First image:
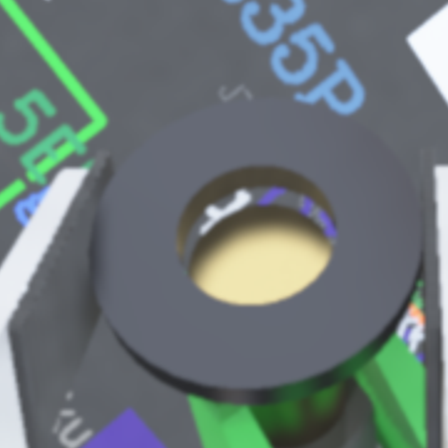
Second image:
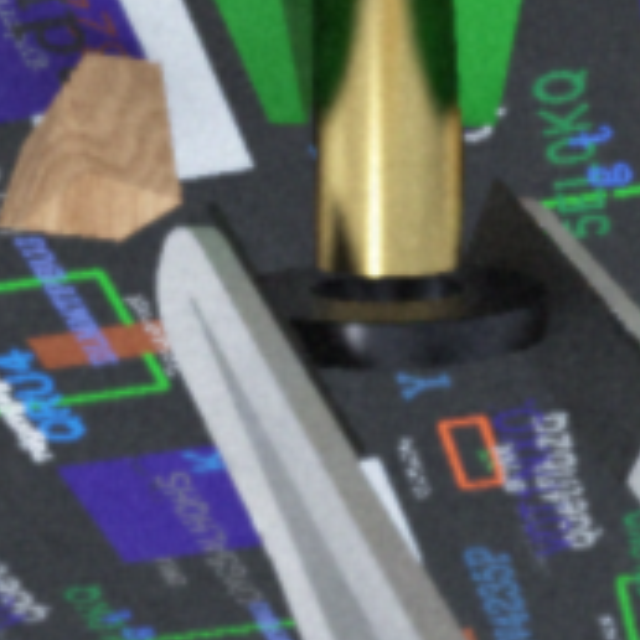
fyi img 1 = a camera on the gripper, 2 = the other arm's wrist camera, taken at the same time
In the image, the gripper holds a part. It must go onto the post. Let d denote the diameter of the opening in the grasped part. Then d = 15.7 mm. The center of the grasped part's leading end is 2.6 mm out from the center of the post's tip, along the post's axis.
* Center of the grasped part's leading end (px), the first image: [260, 253]
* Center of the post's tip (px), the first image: [261, 266]
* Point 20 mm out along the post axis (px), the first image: [238, 157]
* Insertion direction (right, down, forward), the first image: [0.02, 0.58, 0.81]
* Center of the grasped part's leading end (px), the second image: [387, 287]
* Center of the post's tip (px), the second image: [389, 262]
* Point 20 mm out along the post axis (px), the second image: [389, 454]
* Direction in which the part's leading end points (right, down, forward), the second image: [0.01, -1.00, -0.09]
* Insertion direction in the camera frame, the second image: [0.01, -1.00, -0.10]
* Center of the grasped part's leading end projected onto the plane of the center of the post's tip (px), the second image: [387, 262]
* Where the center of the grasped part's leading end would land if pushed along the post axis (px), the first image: [263, 266]
